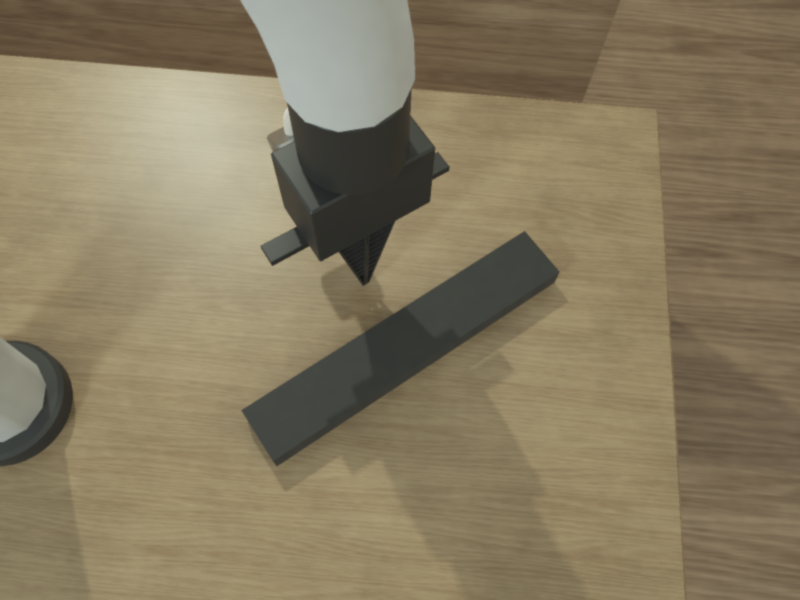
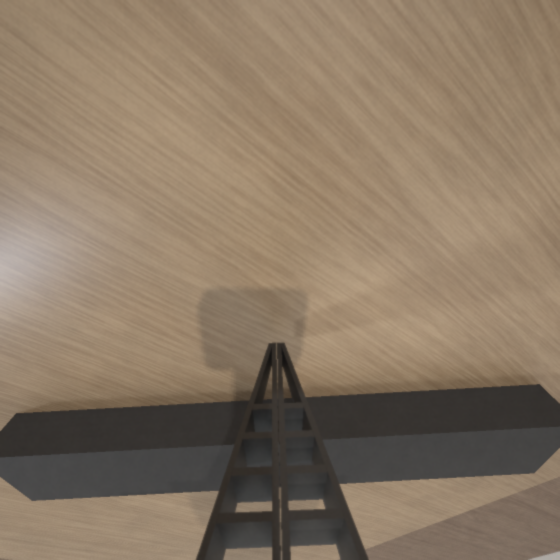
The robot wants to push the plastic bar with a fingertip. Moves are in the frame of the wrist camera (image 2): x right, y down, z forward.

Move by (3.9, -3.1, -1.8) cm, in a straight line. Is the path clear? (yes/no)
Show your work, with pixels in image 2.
Path of the gripper's tip: (276, 351) to (401, 267)
Height above the table: 0.8 cm to 0.8 cm
Nothing is in the way.
Answer: yes
